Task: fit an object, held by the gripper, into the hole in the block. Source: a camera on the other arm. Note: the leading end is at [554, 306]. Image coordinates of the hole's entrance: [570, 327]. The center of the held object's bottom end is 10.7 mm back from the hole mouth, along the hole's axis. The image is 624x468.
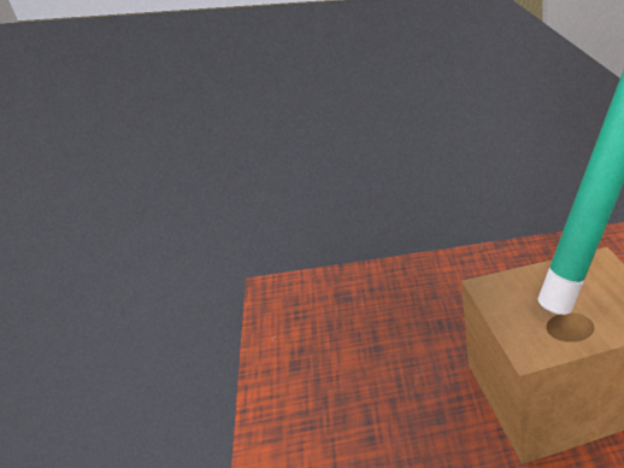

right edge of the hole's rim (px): [594, 327]
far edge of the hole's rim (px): [570, 312]
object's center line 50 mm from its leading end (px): [604, 176]
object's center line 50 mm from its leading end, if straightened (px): [556, 176]
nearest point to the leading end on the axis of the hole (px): [571, 303]
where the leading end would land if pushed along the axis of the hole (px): [553, 330]
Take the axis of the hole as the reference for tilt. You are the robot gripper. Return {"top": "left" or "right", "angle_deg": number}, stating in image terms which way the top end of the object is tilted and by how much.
{"top": "right", "angle_deg": 18}
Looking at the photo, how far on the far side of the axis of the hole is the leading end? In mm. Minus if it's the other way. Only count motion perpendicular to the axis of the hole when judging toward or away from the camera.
-2.0
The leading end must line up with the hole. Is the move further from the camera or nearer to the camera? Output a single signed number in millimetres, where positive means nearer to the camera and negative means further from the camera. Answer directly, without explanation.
-2.0
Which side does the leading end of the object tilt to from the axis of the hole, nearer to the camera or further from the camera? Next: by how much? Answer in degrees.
nearer, 10 deg
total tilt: 21 deg
